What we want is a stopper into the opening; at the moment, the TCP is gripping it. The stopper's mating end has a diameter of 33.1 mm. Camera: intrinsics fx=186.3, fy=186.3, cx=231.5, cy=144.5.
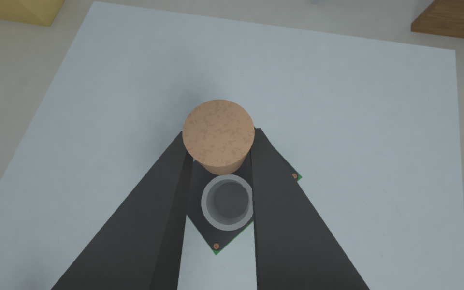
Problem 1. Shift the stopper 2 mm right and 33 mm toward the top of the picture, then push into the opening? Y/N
No. That move goes the wrong way. Swing the stopper's back end 4° left and 3° toward the bottom of the picture, pivoting on its leading end. Shift the stopper 2 mm right and 33 mm toward the bottom of the picture. Then push it straight in.
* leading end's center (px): [222, 152]
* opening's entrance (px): [227, 201]
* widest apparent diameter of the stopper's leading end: 46 px
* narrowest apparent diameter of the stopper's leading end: 44 px
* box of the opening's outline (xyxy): [206, 179, 249, 224]
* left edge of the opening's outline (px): [206, 201]
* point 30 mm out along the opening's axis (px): [224, 203]
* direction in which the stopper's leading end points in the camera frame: [0.00, 0.30, 0.95]
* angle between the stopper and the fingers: 69°

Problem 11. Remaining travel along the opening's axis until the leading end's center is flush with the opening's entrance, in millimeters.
Hard to tell from nearly end-on: probably 13 to 29 mm. A look from the side would settle it.
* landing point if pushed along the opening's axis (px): [225, 159]
